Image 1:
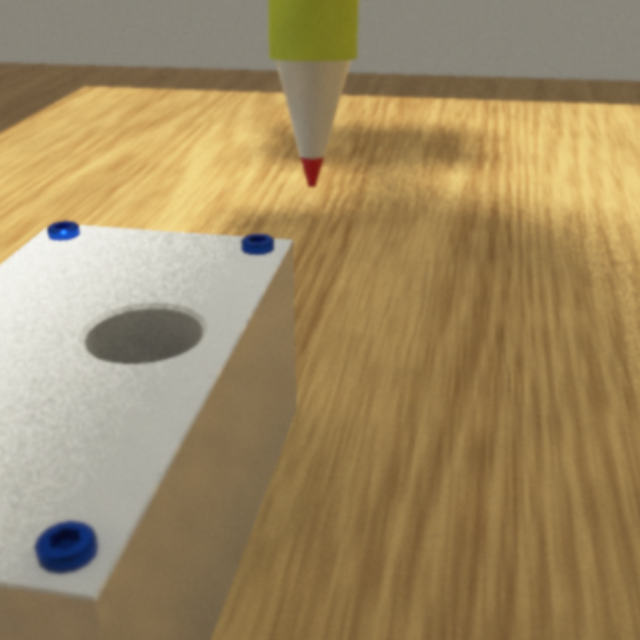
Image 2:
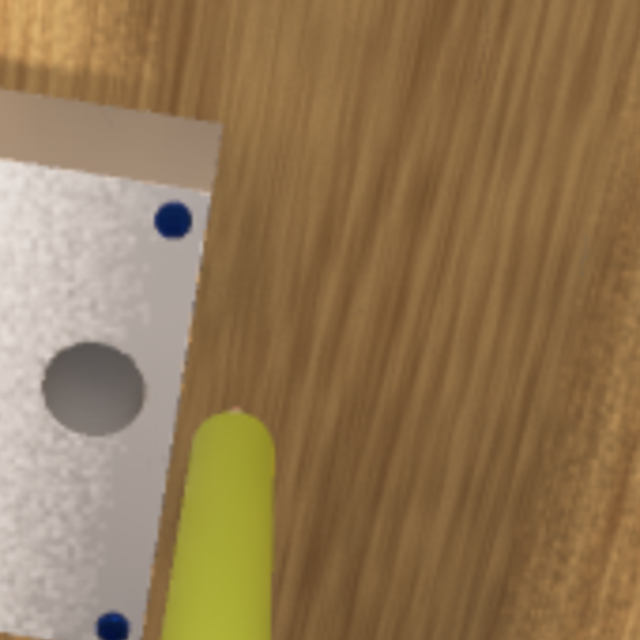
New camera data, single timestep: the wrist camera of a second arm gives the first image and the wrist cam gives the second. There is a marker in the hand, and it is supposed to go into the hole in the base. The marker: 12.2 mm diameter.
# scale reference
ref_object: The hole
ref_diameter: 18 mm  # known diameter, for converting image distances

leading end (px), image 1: x=311, y=186
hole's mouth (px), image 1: x=143, y=331
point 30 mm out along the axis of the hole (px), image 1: x=118, y=136
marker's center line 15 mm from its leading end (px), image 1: x=312, y=78
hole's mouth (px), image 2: x=92, y=392
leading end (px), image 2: x=236, y=409
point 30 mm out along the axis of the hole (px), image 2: x=68, y=478
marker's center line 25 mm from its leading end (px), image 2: x=231, y=469
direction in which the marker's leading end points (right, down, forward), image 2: [0.06, -0.23, 0.97]
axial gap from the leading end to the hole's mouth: 20.4 mm
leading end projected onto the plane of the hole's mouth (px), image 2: x=241, y=354
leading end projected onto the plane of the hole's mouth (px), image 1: x=312, y=310
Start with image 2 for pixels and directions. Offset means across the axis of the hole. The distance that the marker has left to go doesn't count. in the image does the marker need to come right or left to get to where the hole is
left
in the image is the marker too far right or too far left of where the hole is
too far right
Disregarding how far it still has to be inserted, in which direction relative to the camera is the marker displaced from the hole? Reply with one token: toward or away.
toward
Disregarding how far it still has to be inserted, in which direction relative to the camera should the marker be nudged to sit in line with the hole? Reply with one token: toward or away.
away
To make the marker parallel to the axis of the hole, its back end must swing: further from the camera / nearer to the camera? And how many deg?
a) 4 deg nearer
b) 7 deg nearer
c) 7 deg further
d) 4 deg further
c
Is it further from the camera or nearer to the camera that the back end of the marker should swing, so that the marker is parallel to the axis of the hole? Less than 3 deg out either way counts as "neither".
further
